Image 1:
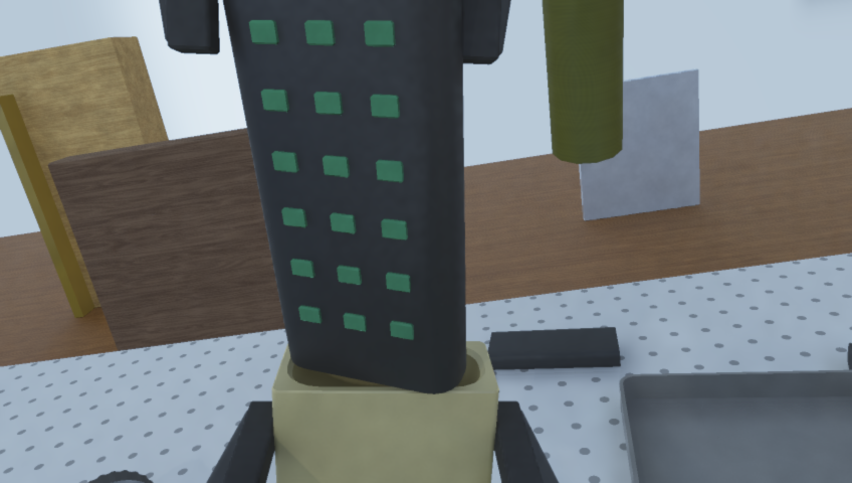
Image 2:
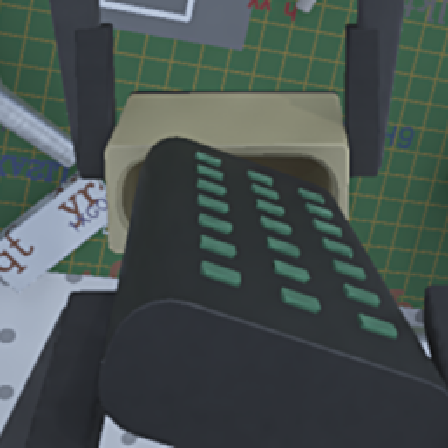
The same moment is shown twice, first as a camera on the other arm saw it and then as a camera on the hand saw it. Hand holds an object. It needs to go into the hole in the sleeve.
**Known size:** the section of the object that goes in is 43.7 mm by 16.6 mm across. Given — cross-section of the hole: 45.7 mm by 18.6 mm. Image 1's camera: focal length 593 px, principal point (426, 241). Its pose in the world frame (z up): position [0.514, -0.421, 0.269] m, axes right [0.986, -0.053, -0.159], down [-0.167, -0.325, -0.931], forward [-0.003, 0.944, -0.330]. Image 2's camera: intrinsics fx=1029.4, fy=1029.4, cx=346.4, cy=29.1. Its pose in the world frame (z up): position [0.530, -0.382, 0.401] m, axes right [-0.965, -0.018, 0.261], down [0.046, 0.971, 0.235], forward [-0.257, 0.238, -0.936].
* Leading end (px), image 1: (376, 359)
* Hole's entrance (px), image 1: (387, 363)
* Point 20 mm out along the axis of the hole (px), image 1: (388, 288)
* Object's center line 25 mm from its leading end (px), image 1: (367, 270)
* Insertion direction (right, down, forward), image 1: [-0.04, 0.95, 0.31]
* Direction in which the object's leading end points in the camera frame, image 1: [0.04, 0.88, 0.48]
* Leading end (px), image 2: (239, 197)
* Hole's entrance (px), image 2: (228, 199)
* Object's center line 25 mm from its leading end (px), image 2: (246, 228)
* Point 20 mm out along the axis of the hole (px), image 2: (223, 240)
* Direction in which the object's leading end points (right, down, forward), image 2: [-0.16, -0.08, 0.98]
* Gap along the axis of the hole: 1.9 mm
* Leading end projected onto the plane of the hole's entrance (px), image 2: (239, 193)
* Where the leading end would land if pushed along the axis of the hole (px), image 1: (376, 366)

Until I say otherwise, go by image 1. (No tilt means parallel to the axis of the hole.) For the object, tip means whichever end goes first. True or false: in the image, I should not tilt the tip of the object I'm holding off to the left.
False

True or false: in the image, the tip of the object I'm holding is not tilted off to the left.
True

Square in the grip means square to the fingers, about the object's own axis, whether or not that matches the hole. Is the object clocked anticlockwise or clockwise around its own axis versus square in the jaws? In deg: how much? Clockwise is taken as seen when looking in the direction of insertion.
21° clockwise

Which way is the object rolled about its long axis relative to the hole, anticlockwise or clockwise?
Clockwise

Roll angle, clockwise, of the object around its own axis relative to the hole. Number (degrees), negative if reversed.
22

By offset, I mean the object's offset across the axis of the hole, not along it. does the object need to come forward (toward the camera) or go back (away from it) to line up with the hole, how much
back, 1.2 mm

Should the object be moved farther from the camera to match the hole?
Yes

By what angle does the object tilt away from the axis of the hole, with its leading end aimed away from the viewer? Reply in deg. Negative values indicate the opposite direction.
10

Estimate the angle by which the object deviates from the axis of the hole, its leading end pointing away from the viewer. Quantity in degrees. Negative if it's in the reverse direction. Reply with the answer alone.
10

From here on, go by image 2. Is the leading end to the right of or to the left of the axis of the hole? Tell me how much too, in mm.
2.4 mm right

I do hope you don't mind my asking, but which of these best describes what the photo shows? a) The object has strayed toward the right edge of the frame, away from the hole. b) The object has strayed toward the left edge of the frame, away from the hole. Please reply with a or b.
a

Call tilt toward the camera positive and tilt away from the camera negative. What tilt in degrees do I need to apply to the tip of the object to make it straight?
+10°

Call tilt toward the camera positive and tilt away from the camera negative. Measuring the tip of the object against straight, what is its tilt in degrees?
-10°
